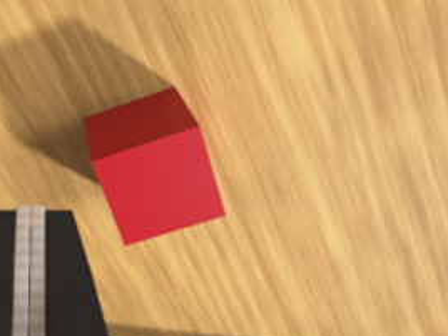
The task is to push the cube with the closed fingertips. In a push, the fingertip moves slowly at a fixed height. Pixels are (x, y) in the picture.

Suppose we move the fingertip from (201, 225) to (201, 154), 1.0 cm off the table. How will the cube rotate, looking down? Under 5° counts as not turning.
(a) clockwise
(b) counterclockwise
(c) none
b
